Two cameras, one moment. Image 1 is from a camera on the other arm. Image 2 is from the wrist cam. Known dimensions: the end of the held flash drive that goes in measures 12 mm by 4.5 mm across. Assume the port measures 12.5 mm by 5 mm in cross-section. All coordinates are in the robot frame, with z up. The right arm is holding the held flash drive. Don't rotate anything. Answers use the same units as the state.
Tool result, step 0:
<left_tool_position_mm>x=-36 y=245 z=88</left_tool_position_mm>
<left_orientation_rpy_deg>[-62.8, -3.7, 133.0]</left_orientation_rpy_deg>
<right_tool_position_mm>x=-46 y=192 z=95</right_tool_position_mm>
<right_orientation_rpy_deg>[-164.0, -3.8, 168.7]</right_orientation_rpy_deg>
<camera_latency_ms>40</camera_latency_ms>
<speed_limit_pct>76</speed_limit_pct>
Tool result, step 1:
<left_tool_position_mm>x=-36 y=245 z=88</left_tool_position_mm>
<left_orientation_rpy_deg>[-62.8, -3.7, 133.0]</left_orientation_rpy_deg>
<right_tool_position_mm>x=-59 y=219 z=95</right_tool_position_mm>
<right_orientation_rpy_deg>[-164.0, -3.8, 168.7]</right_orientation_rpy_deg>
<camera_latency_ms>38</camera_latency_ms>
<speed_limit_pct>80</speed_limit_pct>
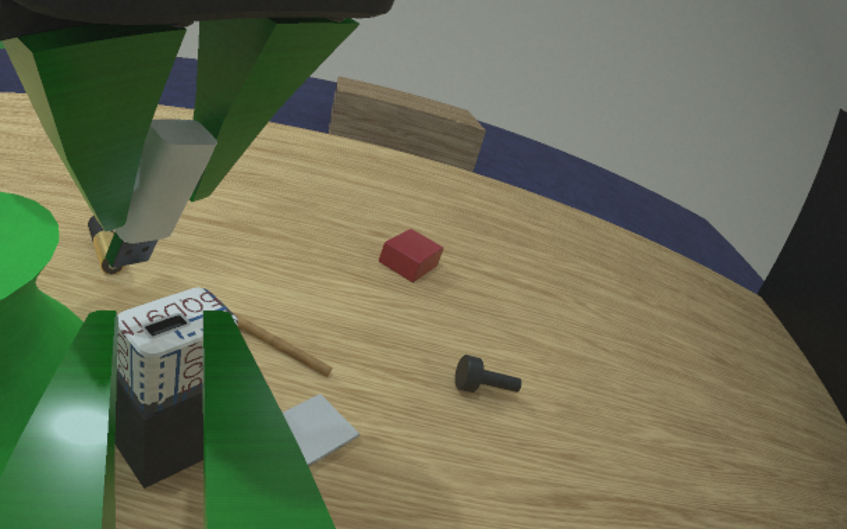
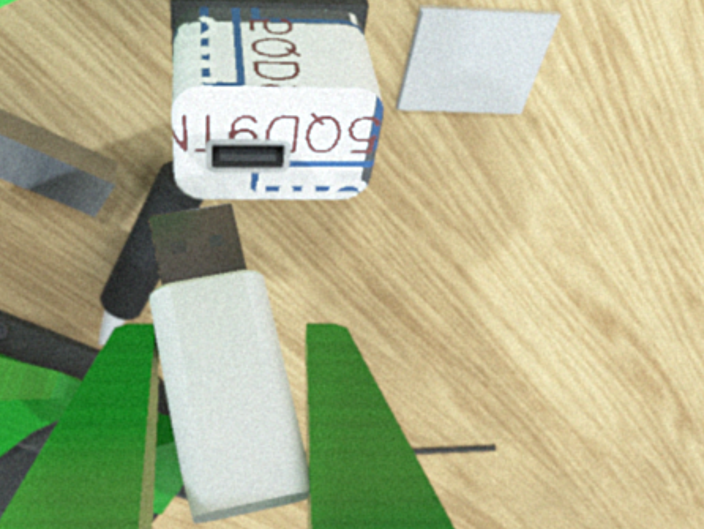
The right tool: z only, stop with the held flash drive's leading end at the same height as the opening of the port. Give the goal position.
x=-59 y=219 z=72
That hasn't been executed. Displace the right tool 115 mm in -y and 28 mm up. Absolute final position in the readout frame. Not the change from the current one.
x=-59 y=104 z=123
